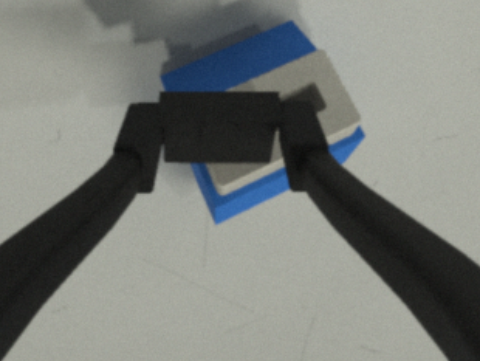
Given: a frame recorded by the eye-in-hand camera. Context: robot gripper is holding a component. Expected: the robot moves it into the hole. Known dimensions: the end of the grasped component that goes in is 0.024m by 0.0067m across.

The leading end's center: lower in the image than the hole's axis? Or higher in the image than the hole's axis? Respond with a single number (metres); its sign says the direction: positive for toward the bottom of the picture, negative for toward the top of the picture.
0.0083
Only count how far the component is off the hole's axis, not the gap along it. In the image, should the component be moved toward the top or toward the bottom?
Top
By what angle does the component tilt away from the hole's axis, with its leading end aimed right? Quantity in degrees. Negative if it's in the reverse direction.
-2
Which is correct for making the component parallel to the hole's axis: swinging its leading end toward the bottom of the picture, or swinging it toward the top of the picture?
Up
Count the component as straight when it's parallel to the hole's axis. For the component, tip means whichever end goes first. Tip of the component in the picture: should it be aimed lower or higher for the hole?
higher
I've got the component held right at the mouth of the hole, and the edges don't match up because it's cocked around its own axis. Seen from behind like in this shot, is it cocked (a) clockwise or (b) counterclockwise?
a
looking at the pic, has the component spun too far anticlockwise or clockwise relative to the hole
clockwise
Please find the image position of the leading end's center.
[217, 149]
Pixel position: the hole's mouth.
[274, 114]
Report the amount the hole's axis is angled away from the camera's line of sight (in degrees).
15°
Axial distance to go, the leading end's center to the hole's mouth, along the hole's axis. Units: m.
Unclear when looking along the axis: about 0.0000 to 0.0050 m. A side view would help.
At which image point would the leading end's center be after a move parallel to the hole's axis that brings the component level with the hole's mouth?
[217, 151]
